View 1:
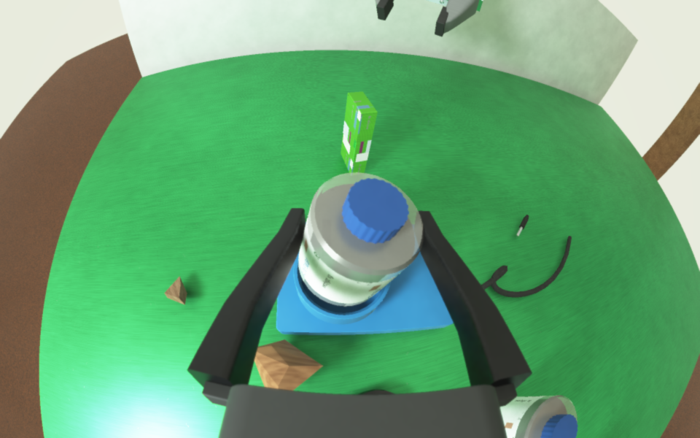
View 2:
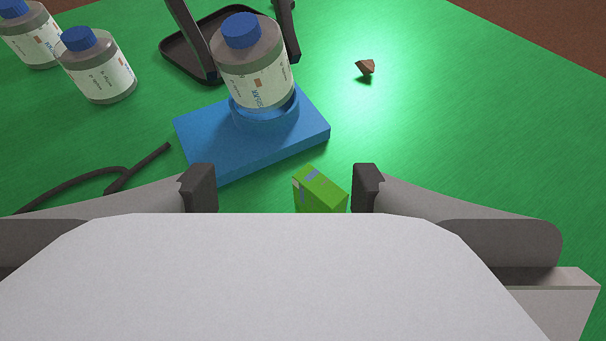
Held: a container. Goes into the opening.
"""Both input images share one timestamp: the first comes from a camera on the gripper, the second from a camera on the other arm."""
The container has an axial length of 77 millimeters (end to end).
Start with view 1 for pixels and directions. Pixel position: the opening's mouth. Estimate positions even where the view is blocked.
(343, 270)

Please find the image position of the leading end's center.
(342, 263)

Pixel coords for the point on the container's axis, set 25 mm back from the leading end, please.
(351, 249)

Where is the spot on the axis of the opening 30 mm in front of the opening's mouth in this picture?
(346, 253)

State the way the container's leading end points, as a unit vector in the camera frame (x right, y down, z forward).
[-0.26, 0.52, 0.81]

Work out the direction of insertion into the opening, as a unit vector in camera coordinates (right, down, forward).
[-0.10, 0.53, 0.84]

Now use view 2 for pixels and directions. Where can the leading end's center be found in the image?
(264, 90)

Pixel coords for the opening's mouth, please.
(263, 96)

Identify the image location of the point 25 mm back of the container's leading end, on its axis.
(257, 72)

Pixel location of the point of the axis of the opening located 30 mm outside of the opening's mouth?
(259, 72)

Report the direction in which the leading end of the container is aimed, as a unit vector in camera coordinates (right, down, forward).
[0.17, 0.50, 0.85]

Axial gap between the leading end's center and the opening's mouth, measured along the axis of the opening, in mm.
8.5 mm

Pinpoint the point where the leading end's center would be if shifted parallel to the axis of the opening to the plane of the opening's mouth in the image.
(265, 96)

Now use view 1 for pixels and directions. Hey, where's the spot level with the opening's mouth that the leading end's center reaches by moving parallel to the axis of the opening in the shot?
(341, 268)

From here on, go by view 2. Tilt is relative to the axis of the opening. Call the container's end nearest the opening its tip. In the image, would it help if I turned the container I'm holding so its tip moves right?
No

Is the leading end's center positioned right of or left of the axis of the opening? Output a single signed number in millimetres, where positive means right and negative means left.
1.7

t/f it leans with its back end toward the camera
true
